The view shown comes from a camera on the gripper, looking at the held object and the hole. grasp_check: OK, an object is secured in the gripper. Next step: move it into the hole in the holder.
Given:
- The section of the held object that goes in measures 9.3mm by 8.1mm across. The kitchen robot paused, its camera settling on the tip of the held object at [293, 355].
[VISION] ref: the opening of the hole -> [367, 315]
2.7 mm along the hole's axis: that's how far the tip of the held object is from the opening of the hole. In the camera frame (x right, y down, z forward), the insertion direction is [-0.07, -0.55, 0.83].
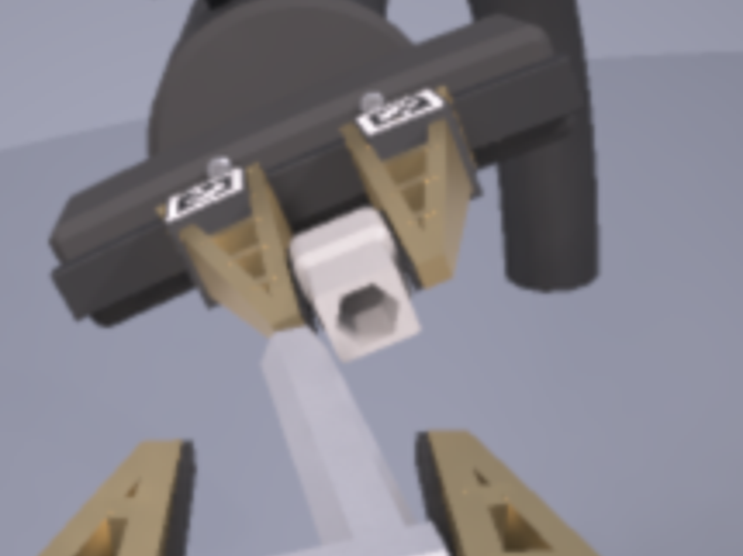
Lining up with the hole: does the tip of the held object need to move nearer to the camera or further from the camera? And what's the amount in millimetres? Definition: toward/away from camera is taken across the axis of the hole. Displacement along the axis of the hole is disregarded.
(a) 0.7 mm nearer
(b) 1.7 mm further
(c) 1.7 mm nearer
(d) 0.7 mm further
c
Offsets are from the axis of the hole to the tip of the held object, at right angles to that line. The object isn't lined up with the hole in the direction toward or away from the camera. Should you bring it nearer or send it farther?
Nearer
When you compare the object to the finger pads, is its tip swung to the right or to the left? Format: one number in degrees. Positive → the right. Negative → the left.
-8
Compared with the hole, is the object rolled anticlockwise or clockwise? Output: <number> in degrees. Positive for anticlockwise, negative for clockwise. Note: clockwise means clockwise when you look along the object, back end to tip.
-14
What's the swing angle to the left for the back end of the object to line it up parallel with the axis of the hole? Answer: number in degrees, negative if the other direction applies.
+5
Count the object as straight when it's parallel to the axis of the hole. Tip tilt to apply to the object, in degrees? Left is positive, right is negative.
-5°
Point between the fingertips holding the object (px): [305, 450]
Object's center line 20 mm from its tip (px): [320, 417]
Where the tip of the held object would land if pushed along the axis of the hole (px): [292, 347]
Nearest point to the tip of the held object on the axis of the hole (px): [370, 322]
